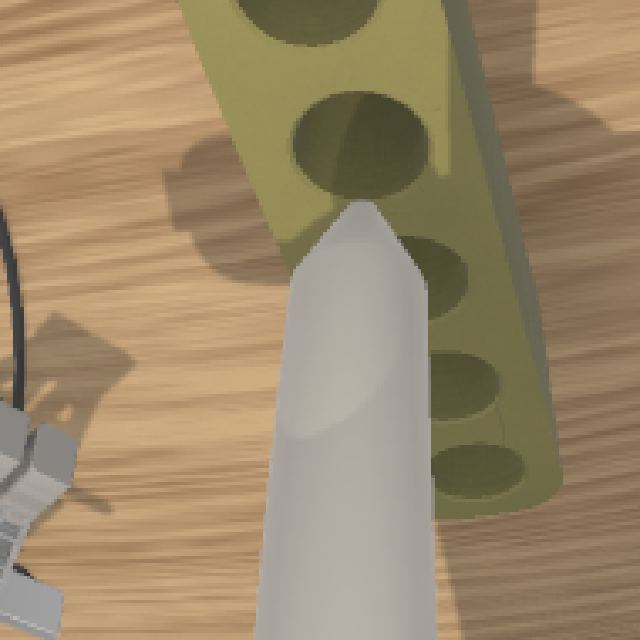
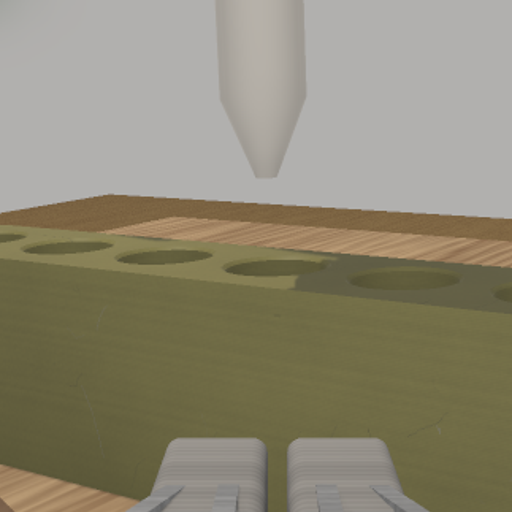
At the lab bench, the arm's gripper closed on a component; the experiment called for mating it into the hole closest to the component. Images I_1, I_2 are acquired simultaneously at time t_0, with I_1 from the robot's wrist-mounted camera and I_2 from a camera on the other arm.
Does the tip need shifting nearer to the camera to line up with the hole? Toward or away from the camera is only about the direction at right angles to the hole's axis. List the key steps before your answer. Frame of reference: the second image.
The second image: tip at [266, 177], hole at [276, 265]
The first image: tip at [362, 212], hole at [361, 150]
Let g be the gap along the axis, d the offset away from the second image's camera, and s the offset to the right in the second image
s ≈ -1.4 mm
In the second image it looks 18.4 mm out along the axis: 0.98 g + 0.18 d = 18.4
In the first image it looks 8.6 mm out along the axis: 0.61 g - 0.63 d + 0.47 s = 8.6
Solving: g = 18.2 mm, d = 3.0 mm
Answer: yes
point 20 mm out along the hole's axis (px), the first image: [356, 237]
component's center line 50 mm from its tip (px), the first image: [349, 514]
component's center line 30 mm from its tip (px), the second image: [260, 26]
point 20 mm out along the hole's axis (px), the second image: [272, 169]
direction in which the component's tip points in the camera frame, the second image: [0.04, 0.96, 0.26]
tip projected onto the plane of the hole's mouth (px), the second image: [269, 263]
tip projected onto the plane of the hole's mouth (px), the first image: [366, 135]
